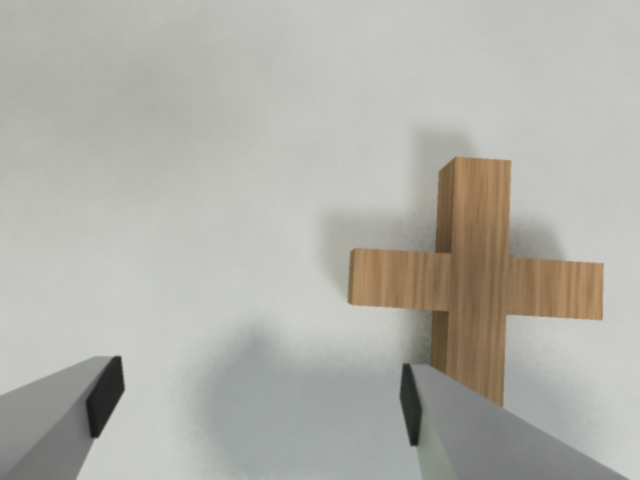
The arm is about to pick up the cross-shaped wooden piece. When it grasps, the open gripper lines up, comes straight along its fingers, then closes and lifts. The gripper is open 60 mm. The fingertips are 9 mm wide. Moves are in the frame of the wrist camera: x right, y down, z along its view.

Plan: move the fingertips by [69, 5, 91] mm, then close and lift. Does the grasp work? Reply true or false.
true

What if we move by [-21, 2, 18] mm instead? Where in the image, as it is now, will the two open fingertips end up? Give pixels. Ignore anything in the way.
[68, 363] and [307, 370]

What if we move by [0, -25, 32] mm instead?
[166, 254] and [383, 261]
